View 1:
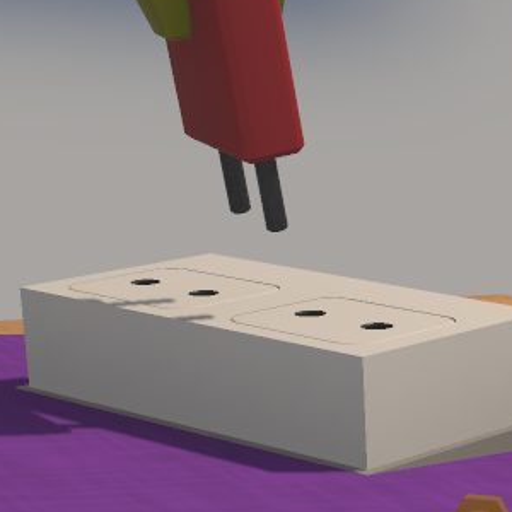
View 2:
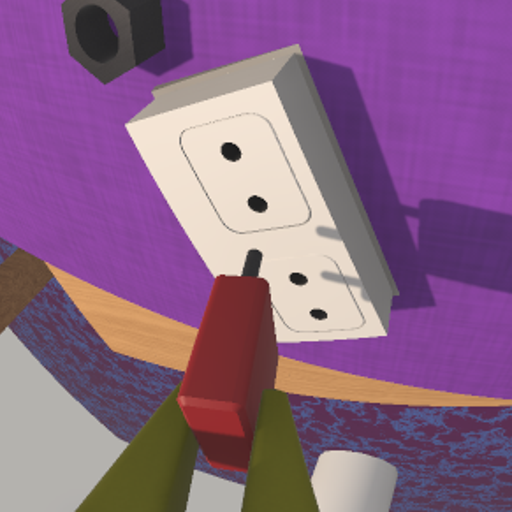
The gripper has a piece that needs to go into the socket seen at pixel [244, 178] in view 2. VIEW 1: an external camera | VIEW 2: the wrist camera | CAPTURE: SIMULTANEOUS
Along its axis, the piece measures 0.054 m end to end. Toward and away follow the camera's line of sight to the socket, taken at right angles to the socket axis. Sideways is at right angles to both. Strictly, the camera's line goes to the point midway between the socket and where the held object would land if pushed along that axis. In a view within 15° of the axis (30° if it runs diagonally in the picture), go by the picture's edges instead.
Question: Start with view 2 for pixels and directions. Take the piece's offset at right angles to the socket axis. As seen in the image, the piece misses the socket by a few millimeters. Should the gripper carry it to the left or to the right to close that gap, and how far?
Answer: To the left, 16.8 mm

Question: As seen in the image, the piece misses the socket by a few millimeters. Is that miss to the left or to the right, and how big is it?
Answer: To the right, 16.8 mm

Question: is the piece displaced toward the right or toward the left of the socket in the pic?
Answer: toward the right

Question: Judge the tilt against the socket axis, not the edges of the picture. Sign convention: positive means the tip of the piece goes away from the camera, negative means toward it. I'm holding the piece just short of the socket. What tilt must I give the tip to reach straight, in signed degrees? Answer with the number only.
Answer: -7

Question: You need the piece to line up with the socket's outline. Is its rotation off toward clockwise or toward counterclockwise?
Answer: It's off toward clockwise.

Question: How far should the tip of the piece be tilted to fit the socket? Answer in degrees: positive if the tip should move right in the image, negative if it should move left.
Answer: +7°

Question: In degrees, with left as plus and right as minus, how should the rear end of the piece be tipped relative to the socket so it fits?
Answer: +7°

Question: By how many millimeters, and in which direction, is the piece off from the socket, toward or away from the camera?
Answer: 16.7 mm away from the camera
